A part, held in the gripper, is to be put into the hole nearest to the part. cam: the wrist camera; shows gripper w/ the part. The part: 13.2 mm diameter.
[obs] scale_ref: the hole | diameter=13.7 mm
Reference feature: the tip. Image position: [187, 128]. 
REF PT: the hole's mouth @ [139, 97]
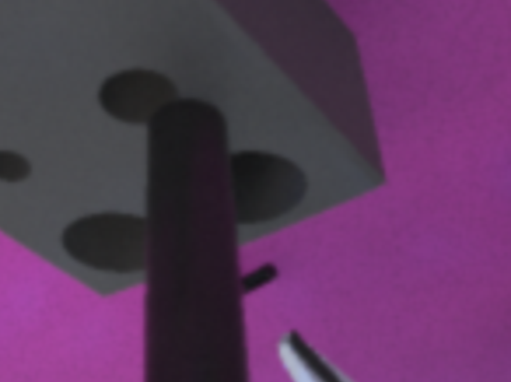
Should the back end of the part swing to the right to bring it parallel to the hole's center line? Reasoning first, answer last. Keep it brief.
Tip at [187, 128]
30 mm back along its center line: [193, 275]
If it were straight, that would be at [185, 288]
The difference has a component of 6.0 px to the right
At about 7.26 px/mm, that's 6.0 / 7.26 = 0.8 mm
Its back end leans asin(0.8 / 30) = 2° that way, so its tip points to the left
Answer: no
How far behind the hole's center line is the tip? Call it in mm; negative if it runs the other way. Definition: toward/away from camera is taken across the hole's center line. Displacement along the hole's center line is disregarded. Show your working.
Tip at [187, 128], hole at [139, 97]
Gap along the axis ≈ 5.1 mm
Pushed straight in, it lands at [187, 106]
Its miss has a component of 6.8 px away from the viewer
Scale that way ≈ 4.08 px/mm
Offset = 6.8 / 4.08 = 1.7 mm
Answer: 1.7
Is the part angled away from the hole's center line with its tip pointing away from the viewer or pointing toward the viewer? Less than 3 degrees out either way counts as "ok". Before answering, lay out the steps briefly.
If it were straight, the part would be seen about 49° from end-on
It's seen about 43° from end-on
Its back end leans 49 - 43 = 6° toward the viewer, so its tip points away from the viewer
Answer: away
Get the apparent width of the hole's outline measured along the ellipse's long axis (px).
82
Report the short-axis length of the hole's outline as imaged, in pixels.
56
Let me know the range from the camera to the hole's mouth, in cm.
13.6 cm
